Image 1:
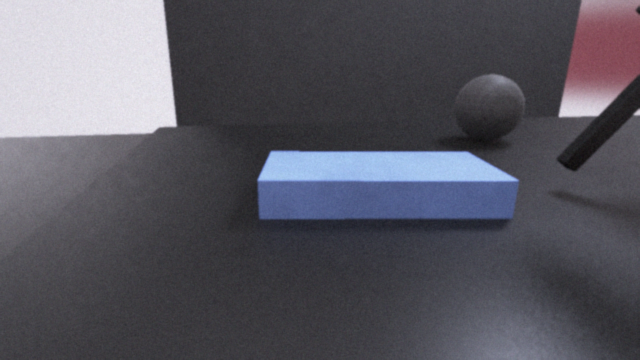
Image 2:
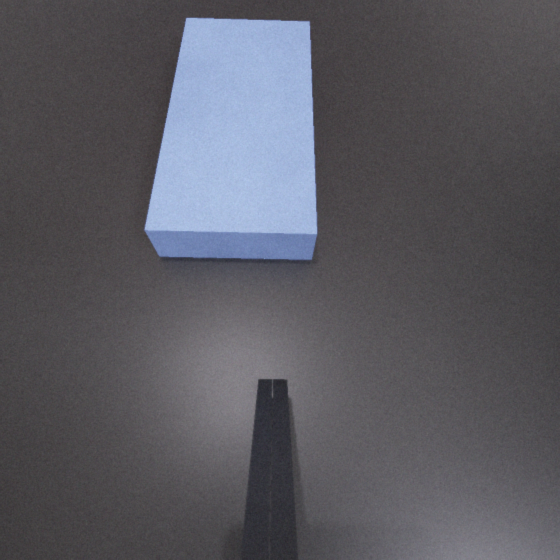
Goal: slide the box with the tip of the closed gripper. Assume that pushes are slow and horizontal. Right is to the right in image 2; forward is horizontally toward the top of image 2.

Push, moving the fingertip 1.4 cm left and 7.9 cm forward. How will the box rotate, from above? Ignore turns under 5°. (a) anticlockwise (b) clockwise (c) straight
c
